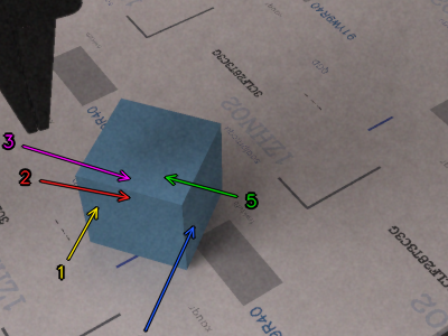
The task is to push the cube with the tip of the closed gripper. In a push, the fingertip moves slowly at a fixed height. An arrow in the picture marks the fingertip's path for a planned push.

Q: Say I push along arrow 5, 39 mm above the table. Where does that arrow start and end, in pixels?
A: From (236, 196) to (166, 177)

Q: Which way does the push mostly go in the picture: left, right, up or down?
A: left

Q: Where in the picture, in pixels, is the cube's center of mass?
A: (153, 184)

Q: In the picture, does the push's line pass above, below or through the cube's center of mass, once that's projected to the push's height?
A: Through it

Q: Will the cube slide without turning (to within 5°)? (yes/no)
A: yes
